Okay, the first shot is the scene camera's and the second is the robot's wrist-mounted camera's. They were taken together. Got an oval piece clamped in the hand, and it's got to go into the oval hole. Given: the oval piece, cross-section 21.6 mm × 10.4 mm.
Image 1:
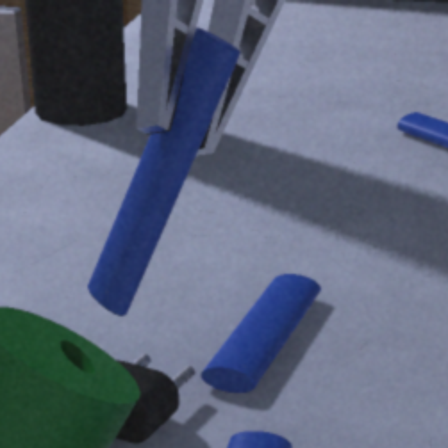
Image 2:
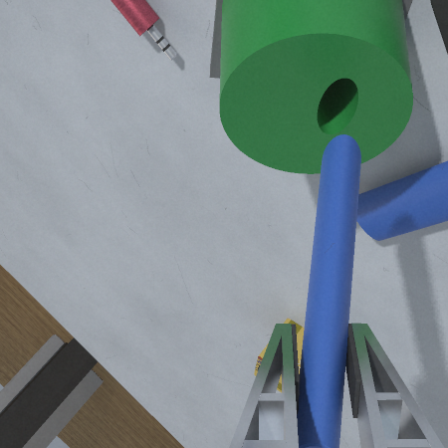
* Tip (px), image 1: (106, 301)
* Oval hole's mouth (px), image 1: (77, 356)
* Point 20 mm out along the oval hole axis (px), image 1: (107, 303)
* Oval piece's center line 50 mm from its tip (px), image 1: (169, 152)
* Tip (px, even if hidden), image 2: (341, 161)
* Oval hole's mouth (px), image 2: (337, 107)
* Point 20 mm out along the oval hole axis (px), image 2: (340, 164)
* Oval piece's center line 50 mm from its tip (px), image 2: (326, 324)
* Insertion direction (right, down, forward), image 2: [-0.01, -0.90, 0.44]
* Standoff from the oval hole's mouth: 20.1 mm
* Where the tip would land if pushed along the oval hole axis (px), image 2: (338, 104)
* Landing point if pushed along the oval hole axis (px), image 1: (75, 354)
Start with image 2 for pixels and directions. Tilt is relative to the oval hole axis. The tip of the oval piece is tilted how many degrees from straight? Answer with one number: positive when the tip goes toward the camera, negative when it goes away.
-2°
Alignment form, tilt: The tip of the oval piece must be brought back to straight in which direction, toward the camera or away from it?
The tip must be brought back 2° toward the camera.
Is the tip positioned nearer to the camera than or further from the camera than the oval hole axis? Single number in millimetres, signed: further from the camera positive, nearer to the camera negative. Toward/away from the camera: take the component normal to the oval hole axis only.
-1.1
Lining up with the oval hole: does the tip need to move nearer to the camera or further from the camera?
Further
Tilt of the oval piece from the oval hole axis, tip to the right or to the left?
Right
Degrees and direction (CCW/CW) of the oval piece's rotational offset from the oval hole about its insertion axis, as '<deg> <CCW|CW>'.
8 CCW
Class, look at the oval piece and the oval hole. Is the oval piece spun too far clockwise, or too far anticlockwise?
anticlockwise
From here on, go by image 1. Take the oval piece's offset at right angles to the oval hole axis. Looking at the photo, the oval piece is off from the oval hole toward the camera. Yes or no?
No
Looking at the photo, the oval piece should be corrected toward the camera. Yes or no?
Yes
